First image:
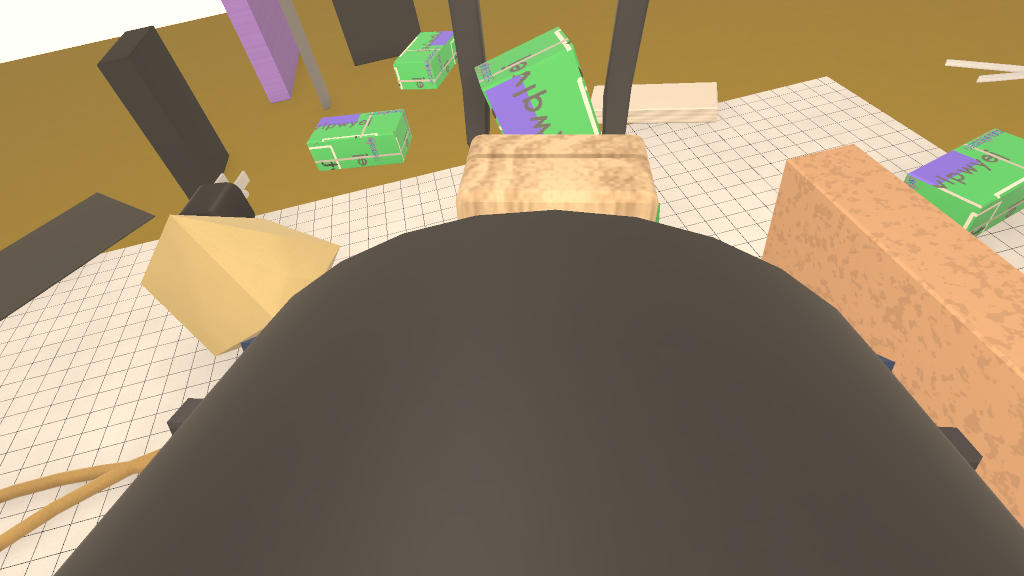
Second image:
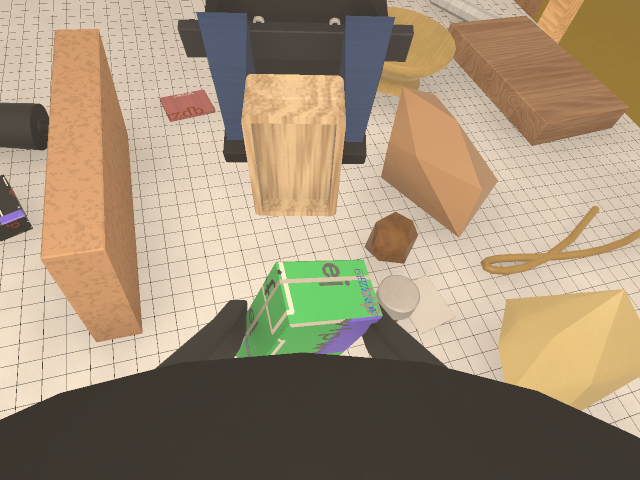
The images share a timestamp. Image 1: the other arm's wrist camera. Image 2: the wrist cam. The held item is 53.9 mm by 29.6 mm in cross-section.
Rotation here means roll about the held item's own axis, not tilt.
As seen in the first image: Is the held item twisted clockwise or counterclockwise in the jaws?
Counterclockwise
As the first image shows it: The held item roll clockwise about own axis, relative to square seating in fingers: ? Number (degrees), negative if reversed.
-20
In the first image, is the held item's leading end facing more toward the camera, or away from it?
Toward
